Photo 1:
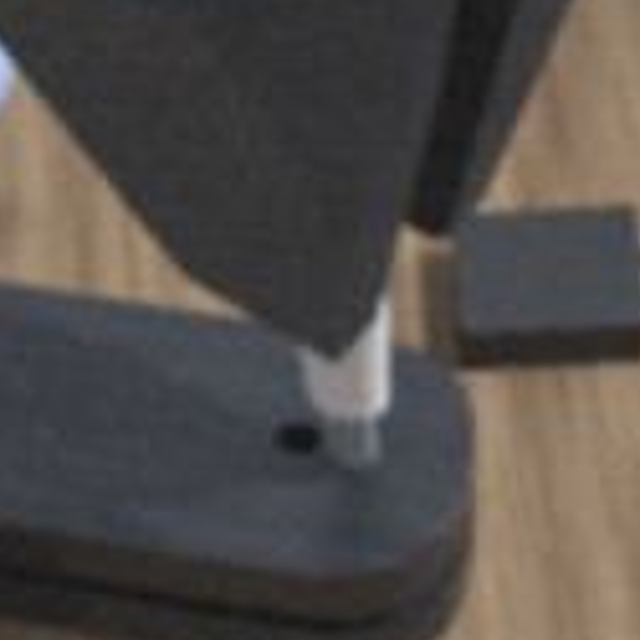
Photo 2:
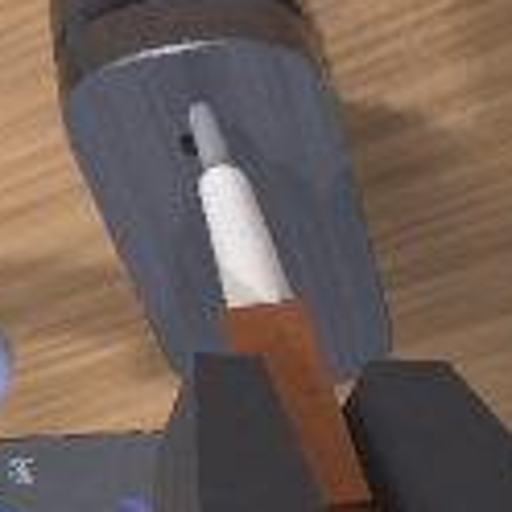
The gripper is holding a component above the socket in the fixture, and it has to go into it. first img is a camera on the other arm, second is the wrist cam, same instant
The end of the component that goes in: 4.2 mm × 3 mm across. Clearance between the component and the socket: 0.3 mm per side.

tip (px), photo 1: (355, 458)
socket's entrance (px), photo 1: (298, 437)
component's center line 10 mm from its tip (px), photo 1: (348, 395)
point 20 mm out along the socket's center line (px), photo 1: (283, 296)
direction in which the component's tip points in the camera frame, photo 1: [0.06, 0.48, 0.87]
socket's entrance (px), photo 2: (197, 144)
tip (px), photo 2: (200, 110)
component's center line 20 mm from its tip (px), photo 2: (252, 276)
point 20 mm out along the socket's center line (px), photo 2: (234, 311)
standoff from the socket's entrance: 0.2 mm
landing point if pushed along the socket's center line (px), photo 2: (200, 109)
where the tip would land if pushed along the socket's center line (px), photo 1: (355, 460)
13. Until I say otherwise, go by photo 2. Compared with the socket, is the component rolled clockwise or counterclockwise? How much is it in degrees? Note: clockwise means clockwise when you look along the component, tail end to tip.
Can't tell exactly from this view: somewhere between 20 degrees clockwise and 8 degrees counterclockwise. I'd look again from closer, or from another side.
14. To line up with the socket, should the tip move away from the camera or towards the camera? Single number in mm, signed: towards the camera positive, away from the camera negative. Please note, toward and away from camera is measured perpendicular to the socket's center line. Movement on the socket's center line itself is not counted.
-6.1
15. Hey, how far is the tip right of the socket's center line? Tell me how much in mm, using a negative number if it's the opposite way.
1.1
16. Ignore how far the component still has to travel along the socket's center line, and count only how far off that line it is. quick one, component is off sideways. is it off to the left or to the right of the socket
to the right
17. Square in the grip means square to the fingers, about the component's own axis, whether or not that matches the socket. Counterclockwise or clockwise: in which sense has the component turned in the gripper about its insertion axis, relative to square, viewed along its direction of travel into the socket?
Counterclockwise
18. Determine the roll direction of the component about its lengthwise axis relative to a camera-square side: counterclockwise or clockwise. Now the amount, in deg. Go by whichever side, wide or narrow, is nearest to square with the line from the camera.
Can't tell exactly from this view: probably between 7 degrees clockwise and 35 degrees counterclockwise. A closer look or another angle would help.
